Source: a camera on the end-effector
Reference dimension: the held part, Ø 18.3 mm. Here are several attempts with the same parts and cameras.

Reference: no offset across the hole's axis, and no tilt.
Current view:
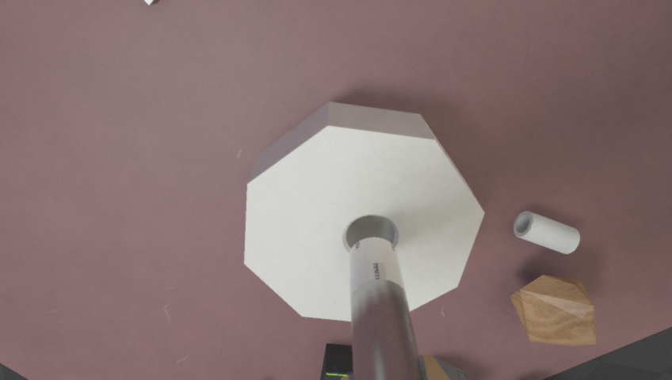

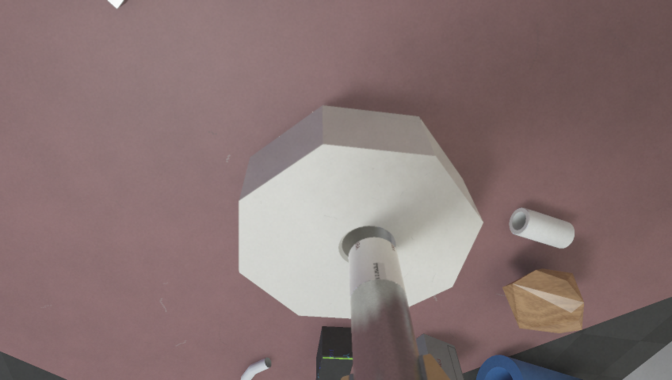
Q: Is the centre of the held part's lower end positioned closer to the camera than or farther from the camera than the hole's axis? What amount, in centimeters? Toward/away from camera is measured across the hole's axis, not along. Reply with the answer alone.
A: 0.26 cm closer
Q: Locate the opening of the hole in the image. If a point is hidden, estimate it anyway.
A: (367, 247)

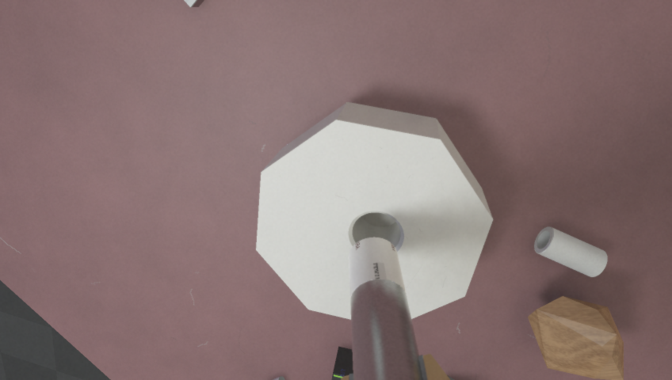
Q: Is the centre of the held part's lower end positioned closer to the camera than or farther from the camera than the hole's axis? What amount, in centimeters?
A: 0.04 cm farther
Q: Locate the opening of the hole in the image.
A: (375, 235)

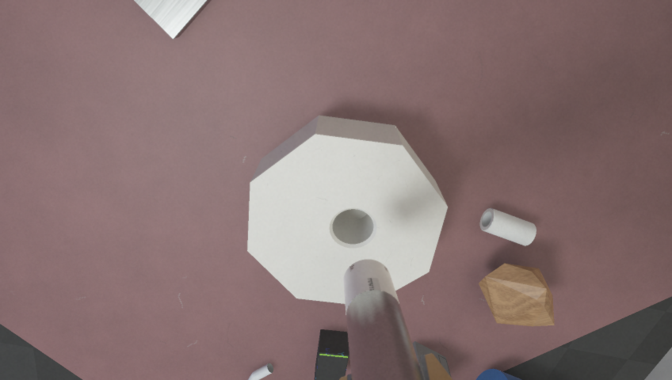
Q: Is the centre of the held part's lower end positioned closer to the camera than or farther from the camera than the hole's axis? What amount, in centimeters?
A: 0.17 cm closer
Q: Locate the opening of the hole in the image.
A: (353, 228)

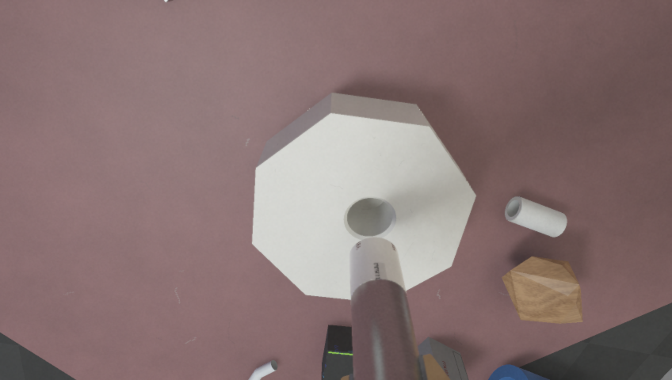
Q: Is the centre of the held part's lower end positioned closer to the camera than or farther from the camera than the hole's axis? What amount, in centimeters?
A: 0.01 cm closer
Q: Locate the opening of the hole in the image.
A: (369, 219)

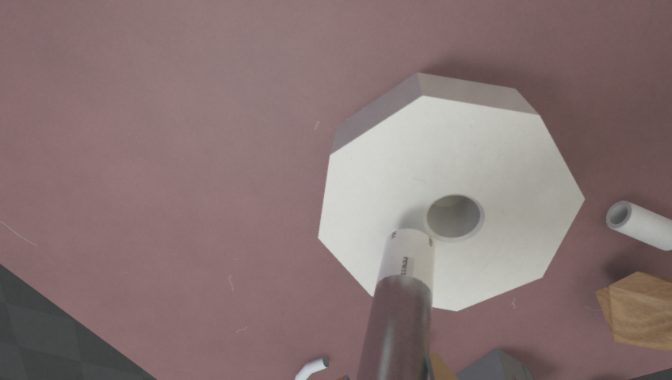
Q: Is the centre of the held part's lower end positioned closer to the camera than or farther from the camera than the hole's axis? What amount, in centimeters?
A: 0.18 cm farther
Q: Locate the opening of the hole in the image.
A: (453, 219)

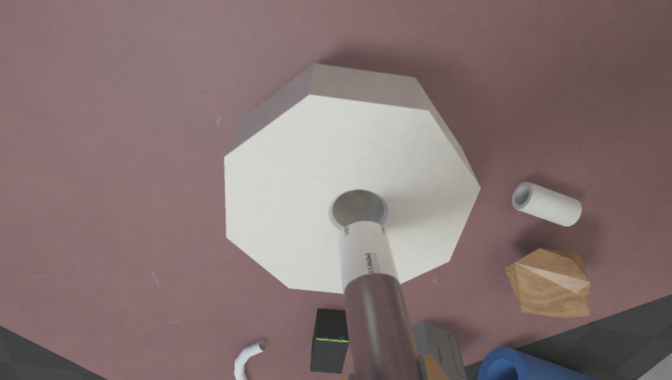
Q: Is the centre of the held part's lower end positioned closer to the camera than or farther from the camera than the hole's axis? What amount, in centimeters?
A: 0.31 cm farther
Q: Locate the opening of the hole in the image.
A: (358, 212)

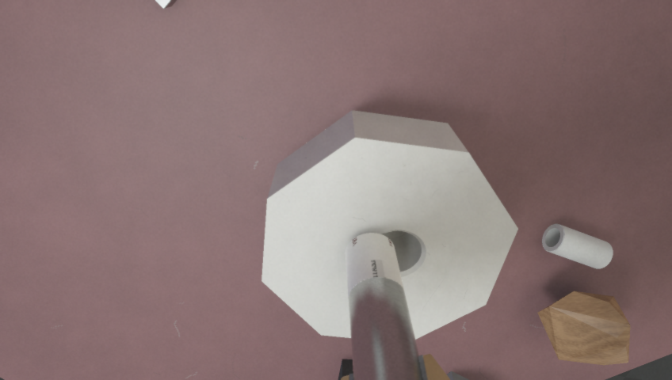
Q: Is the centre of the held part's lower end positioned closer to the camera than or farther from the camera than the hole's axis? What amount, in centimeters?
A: 0.45 cm closer
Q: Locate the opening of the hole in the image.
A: (396, 254)
